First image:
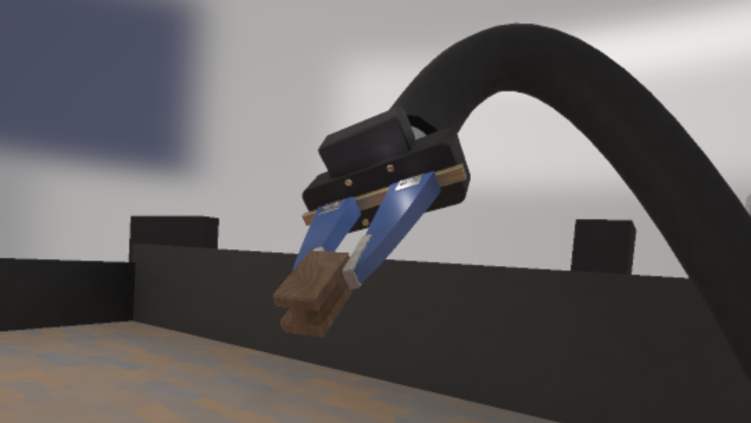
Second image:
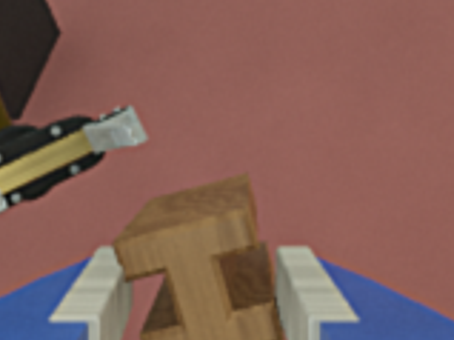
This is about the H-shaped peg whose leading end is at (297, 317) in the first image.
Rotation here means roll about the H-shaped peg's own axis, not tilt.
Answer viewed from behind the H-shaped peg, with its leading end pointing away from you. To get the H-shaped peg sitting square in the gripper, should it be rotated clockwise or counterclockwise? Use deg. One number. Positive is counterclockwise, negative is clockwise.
-16
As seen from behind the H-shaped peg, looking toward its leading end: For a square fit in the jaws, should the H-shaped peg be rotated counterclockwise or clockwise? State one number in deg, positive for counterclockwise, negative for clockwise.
-16
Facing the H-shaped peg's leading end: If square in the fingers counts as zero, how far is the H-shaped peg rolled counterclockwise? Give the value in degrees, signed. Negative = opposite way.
-16
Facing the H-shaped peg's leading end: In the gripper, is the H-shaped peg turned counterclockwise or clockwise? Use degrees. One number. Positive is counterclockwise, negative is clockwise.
-16
